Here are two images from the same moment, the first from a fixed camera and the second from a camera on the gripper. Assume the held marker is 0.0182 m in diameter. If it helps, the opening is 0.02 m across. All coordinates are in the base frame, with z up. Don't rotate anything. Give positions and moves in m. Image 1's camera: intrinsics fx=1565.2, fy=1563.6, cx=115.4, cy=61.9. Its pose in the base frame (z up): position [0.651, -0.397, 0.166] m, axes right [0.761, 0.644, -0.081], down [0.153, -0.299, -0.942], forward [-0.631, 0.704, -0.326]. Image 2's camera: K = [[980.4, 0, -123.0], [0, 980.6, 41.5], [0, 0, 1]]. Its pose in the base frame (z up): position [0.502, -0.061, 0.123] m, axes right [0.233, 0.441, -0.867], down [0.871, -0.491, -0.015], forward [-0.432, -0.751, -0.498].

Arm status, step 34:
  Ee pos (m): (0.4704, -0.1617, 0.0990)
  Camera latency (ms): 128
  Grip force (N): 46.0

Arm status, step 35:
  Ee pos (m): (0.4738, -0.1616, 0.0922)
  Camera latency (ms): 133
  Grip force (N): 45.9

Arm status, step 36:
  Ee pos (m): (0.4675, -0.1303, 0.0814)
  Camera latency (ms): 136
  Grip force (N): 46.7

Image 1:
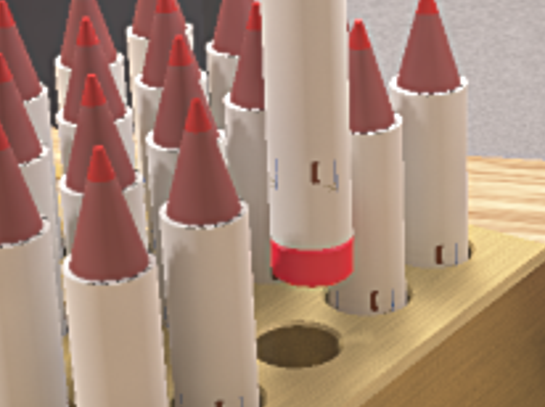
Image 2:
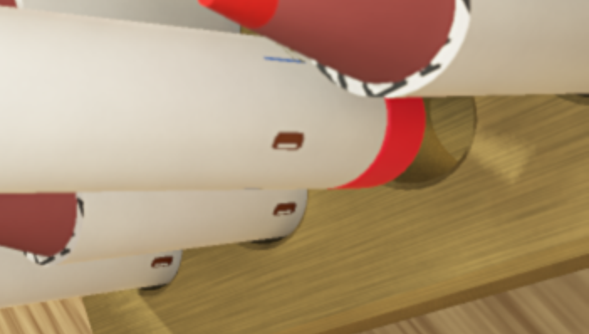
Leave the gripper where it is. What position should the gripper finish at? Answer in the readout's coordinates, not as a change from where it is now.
(0.4675, -0.1303, 0.0814)

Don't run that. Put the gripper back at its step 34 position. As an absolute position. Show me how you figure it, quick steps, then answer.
Now at (0.4675, -0.1303, 0.0814)
Move by (0.0029, -0.0314, 0.0176)
x: 0.4675 + 0.0029 = 0.4704
y: -0.1303 - 0.0314 = -0.1617
z: 0.0814 + 0.0176 = 0.0990
Final answer: (0.4704, -0.1617, 0.0990)

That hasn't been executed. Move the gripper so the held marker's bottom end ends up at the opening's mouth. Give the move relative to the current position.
(-0.0024, -0.0044, -0.0166)
